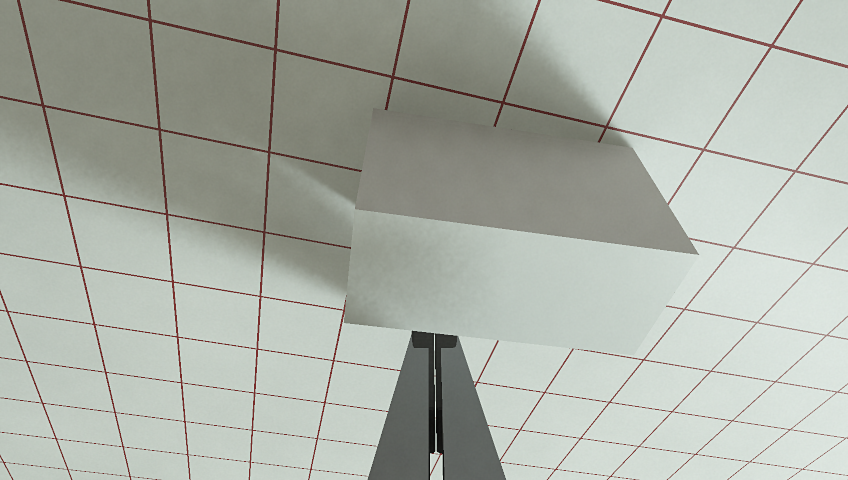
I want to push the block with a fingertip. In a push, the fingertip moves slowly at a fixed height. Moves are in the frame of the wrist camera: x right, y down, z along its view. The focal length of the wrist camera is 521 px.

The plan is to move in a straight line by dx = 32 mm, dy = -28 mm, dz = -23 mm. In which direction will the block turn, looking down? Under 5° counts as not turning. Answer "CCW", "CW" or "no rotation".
CCW

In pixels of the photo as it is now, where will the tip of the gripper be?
(575, 235)

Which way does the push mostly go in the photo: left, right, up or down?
right

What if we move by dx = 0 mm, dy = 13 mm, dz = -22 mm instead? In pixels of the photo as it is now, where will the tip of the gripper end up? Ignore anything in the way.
(434, 414)

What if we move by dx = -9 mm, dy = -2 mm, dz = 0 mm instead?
(401, 330)

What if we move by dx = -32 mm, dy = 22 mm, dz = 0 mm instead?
(318, 419)

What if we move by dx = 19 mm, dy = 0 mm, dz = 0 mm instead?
(503, 338)
